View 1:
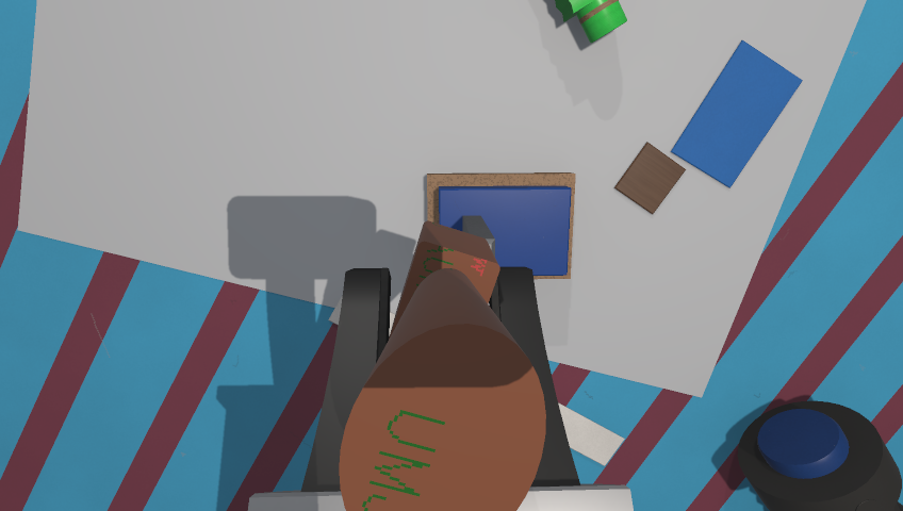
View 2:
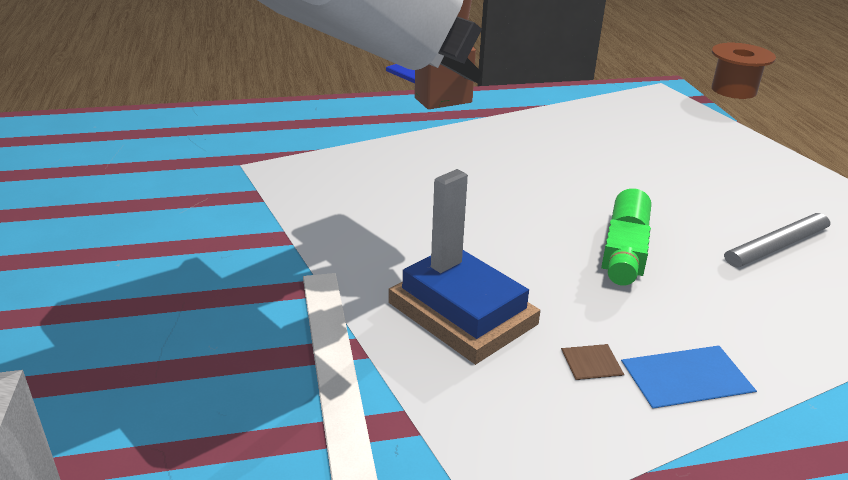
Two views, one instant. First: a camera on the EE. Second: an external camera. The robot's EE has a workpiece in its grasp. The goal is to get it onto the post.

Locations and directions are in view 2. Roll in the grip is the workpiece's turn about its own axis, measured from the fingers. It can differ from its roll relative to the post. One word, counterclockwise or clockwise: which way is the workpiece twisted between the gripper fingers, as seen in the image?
clockwise

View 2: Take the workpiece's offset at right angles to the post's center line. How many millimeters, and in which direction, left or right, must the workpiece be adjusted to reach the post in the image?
5.1 mm, right

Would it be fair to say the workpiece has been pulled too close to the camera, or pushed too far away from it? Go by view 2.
pushed

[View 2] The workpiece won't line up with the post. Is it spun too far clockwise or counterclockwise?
It's spun 18° too far clockwise.

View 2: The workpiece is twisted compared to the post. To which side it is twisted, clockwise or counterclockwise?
Clockwise

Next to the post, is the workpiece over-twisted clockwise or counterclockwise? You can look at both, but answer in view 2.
clockwise
